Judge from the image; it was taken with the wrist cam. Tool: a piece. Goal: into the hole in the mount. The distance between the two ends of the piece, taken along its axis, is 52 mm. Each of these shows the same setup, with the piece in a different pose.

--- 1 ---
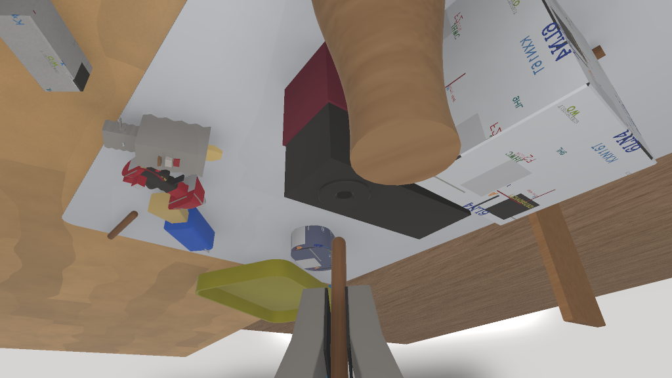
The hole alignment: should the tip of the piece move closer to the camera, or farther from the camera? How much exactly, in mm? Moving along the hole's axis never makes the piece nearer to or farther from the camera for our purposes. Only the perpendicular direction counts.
1.5 mm closer

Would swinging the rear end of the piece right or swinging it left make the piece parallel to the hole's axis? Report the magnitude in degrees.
2° right

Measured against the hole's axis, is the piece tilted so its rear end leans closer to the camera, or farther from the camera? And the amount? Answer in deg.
9° closer
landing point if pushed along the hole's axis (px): (336, 198)
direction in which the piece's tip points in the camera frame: [0.00, -0.76, 0.65]
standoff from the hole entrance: 17.6 mm

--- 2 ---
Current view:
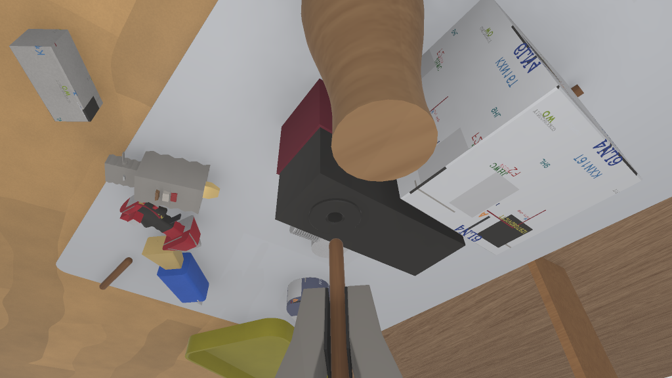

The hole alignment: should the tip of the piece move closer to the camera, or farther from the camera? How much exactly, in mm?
0.0 mm

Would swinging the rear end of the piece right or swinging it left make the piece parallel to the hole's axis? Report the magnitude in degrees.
0°

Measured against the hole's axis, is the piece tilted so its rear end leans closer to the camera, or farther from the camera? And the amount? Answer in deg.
0°
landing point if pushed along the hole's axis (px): (335, 218)
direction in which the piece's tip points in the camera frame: [-0.03, -0.73, 0.68]
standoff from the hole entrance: 10.5 mm
